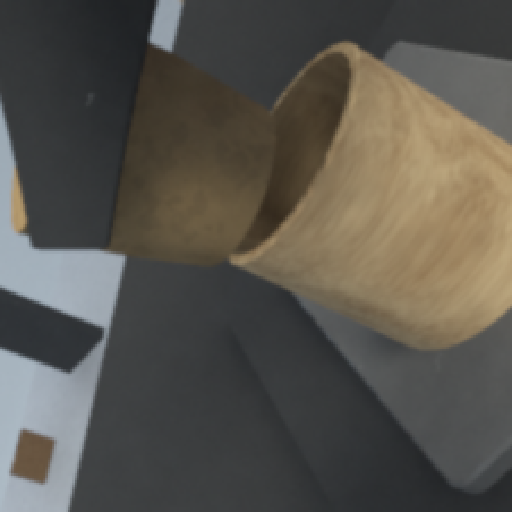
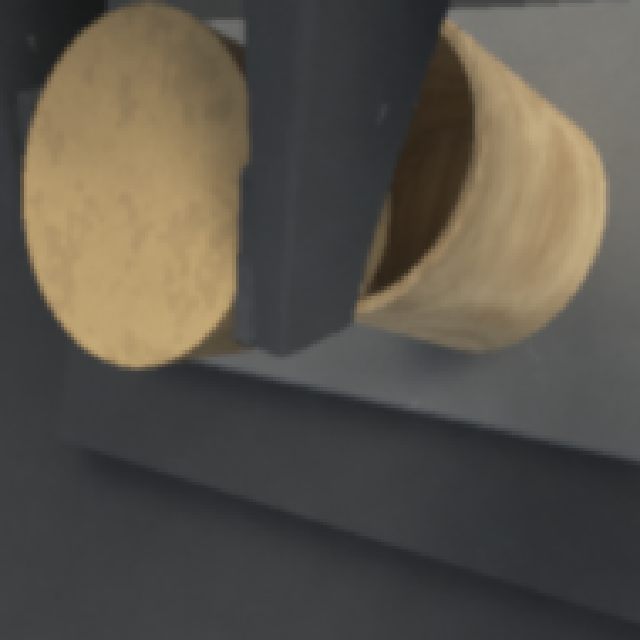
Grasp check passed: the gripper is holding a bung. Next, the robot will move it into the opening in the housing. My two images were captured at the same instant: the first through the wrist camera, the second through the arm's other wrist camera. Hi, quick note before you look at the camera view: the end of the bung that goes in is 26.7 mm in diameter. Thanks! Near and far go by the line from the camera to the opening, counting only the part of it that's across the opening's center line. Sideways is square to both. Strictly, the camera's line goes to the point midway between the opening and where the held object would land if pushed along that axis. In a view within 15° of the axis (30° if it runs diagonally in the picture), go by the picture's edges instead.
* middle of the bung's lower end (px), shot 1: x=230, y=190
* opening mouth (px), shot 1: x=280, y=160
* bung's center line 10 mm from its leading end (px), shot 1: x=175, y=172
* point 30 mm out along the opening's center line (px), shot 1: x=99, y=62
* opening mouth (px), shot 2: x=360, y=168
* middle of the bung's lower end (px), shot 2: x=299, y=227
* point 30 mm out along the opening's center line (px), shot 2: x=194, y=85
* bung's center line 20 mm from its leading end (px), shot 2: x=207, y=212
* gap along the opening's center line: 3.2 mm
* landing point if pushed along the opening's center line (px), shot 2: x=313, y=233
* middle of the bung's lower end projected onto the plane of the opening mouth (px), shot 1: x=246, y=199
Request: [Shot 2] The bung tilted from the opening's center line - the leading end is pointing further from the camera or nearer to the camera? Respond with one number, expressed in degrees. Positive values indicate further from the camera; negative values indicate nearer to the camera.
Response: 8
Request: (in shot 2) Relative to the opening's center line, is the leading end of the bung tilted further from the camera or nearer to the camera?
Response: further
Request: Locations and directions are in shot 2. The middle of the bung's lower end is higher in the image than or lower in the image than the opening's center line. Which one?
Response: lower
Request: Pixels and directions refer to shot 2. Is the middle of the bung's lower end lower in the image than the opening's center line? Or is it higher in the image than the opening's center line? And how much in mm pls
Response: 7.7 mm lower
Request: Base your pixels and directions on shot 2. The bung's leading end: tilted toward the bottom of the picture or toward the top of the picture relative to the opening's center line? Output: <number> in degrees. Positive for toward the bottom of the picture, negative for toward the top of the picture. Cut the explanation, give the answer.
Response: -4
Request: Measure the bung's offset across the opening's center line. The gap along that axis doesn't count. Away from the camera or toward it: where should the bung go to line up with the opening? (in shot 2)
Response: Toward it
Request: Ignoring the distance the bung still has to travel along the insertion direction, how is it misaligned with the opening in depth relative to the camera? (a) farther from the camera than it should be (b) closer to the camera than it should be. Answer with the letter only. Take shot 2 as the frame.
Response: a
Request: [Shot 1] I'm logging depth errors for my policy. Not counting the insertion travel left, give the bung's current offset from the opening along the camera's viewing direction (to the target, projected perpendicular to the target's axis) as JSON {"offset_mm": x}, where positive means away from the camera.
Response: {"offset_mm": 5.1}
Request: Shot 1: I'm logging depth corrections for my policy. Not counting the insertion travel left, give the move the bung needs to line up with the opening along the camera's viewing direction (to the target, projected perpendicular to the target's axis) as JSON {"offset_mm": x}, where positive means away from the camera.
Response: {"offset_mm": -5.1}
